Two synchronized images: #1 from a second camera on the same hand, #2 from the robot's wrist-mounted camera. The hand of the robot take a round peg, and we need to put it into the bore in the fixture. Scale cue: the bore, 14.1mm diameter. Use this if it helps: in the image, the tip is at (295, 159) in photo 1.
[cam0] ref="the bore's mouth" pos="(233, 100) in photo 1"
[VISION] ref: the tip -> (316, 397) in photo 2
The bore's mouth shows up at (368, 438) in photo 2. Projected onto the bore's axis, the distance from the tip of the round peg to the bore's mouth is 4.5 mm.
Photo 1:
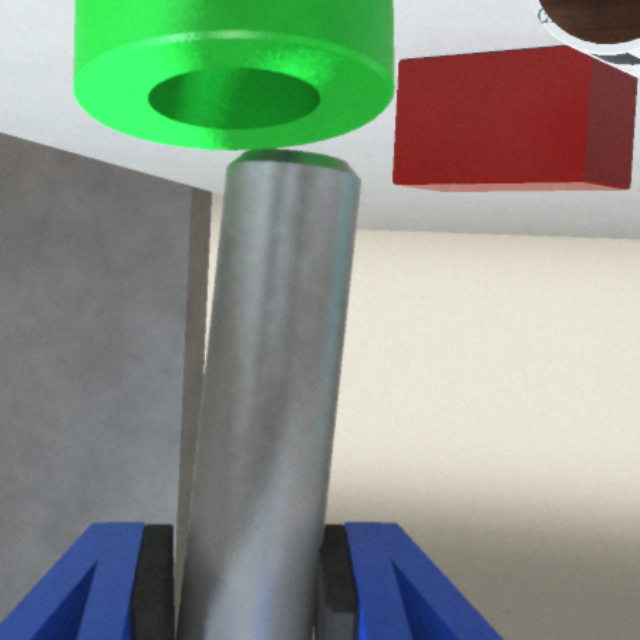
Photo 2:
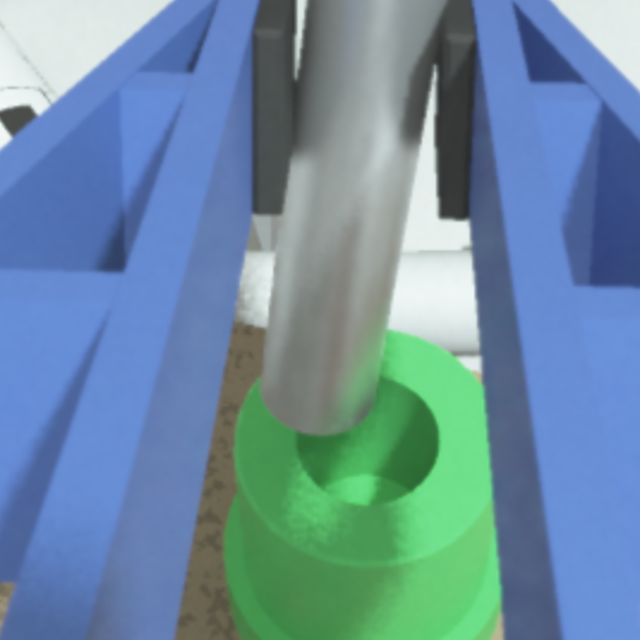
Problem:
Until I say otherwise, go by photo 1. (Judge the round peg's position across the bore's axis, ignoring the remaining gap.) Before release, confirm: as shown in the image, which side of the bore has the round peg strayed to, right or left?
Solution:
Right
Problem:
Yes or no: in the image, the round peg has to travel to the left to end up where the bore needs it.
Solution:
Yes
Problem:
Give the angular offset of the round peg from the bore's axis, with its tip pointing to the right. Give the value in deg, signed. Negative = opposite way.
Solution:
6
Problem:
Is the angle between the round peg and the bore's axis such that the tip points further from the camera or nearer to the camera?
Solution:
Nearer
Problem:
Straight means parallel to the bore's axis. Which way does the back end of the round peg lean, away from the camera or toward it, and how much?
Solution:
Away from the camera, 9 degrees.
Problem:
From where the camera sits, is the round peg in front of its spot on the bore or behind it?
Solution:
behind
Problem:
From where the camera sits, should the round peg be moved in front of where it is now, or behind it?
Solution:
in front
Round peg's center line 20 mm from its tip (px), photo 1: (269, 401)
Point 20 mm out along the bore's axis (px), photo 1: (233, 341)
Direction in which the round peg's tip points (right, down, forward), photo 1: [0.11, -0.99, 0.01]
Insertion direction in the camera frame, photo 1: [0.00, -0.99, 0.16]
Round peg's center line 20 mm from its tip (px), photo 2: (339, 245)
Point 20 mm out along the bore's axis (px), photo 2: (370, 317)
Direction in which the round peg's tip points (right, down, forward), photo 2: [-0.11, 0.82, 0.57]
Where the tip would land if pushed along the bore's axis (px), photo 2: (316, 422)
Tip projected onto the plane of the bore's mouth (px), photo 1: (295, 106)
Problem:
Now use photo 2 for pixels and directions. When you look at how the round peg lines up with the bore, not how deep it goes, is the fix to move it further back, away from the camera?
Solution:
No
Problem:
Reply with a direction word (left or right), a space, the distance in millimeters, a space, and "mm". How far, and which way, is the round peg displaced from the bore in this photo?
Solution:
left 5.0 mm
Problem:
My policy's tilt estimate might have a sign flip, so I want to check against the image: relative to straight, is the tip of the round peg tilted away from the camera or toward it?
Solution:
The tip is tilted toward the camera.
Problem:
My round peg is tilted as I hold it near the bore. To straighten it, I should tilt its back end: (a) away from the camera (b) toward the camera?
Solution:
b
